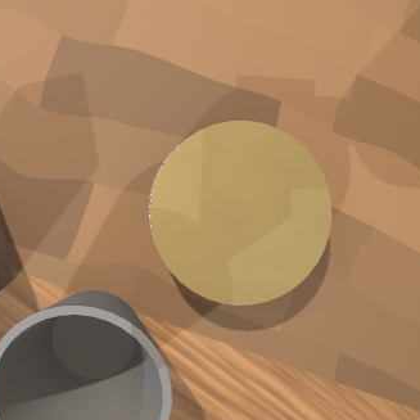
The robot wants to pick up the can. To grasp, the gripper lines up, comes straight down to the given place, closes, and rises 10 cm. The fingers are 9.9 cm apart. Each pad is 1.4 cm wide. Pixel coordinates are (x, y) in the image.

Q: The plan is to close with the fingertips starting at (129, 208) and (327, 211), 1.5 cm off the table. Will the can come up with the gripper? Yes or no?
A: Yes
